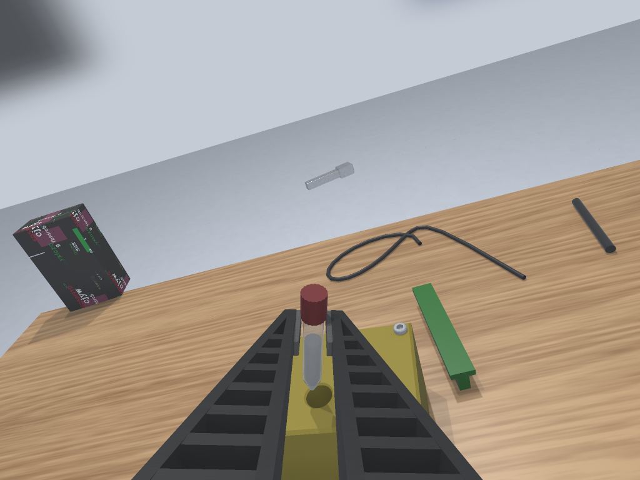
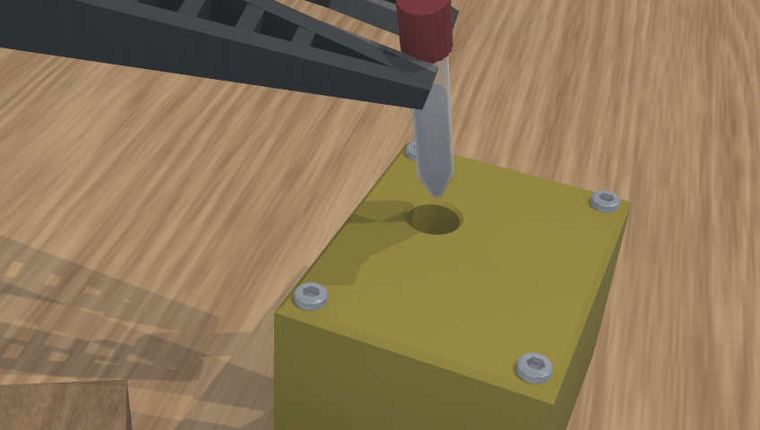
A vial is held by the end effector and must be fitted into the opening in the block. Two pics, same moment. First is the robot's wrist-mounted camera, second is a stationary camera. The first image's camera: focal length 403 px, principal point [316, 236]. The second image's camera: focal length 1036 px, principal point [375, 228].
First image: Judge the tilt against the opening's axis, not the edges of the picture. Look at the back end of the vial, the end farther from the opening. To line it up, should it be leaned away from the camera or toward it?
Away

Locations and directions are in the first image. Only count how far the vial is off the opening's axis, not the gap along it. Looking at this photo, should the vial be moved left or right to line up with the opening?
It should be moved right.

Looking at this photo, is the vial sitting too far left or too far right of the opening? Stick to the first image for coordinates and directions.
It's sitting too far left.

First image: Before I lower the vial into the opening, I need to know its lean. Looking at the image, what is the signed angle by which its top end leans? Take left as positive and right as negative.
-15°
